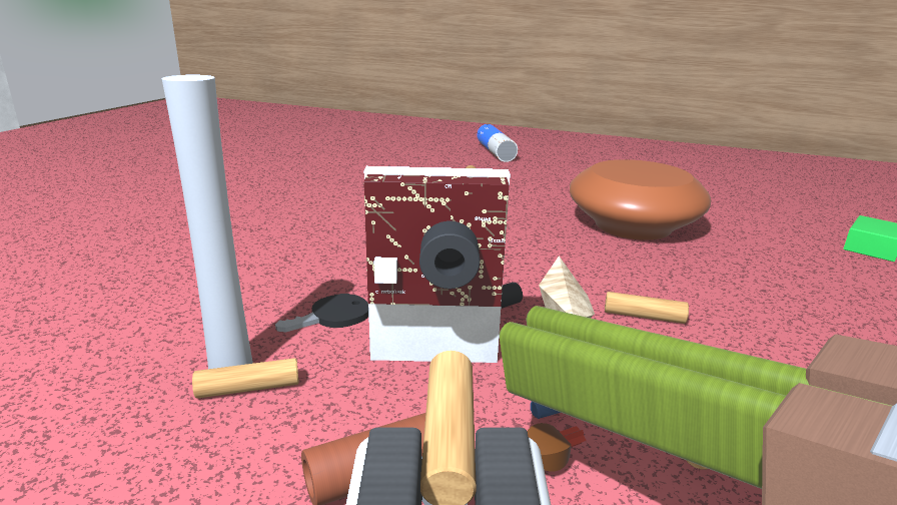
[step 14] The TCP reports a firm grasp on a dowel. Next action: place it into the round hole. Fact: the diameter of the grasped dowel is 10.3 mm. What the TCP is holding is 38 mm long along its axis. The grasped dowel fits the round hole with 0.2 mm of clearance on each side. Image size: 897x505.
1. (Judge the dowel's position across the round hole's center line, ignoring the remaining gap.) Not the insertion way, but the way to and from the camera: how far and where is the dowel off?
4.2 mm too close to the camera
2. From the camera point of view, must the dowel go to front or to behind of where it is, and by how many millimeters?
To behind, 4.2 mm
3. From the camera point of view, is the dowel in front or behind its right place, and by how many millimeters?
In front, 4.2 mm
